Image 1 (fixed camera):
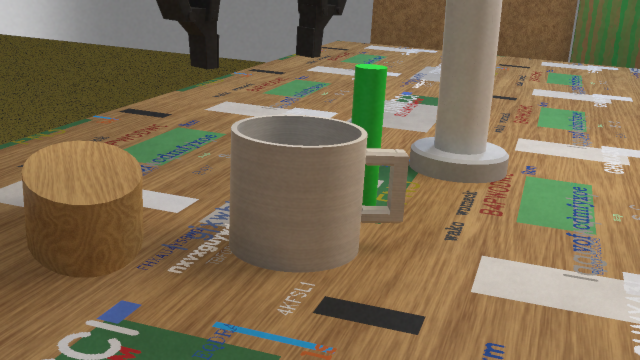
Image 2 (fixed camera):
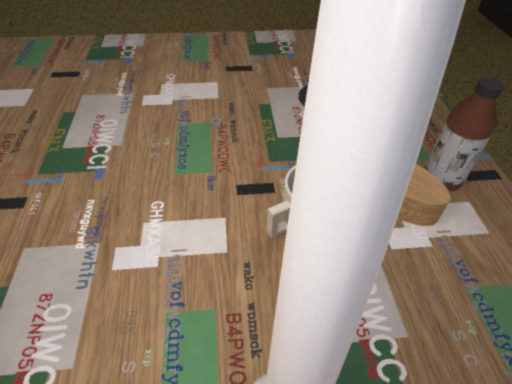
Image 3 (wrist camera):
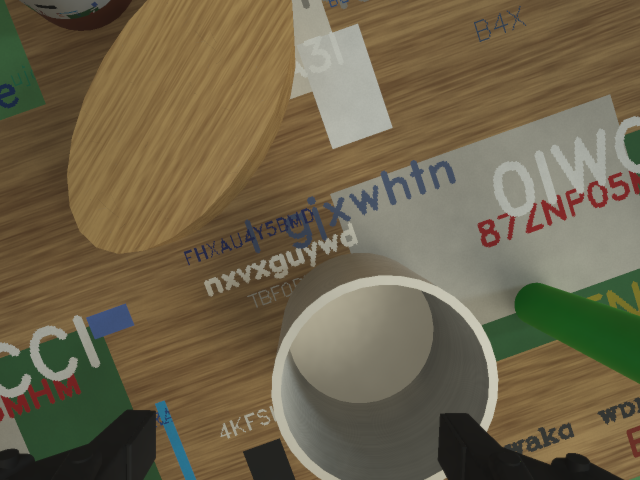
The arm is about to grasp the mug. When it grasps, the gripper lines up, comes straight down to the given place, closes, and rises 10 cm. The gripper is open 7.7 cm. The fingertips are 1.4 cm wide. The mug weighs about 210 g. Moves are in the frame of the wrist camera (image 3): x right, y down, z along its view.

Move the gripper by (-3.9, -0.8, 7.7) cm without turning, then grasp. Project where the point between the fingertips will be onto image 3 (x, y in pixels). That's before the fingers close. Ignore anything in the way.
(219, 341)

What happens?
It's held firmly, and lifts cleanly.

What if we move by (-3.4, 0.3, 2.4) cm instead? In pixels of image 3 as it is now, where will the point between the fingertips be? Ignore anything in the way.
(198, 413)

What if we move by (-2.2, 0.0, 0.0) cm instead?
(219, 435)

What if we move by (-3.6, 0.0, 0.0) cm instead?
(168, 435)
